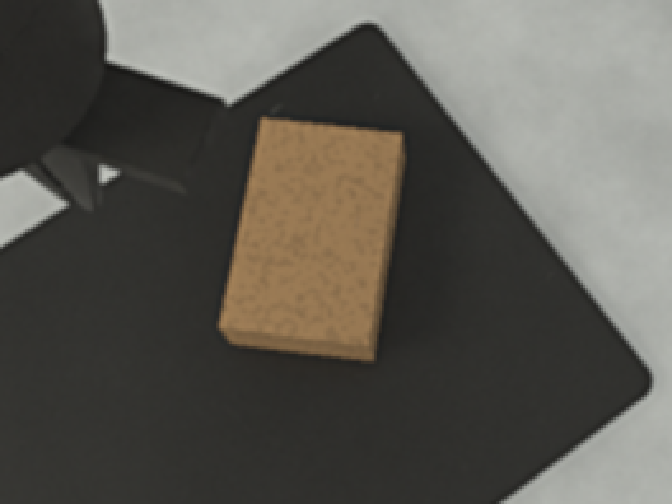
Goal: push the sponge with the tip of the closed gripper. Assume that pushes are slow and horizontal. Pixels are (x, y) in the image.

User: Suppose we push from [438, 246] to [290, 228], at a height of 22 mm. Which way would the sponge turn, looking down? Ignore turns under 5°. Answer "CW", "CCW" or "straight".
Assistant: straight

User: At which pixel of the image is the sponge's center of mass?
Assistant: [316, 238]
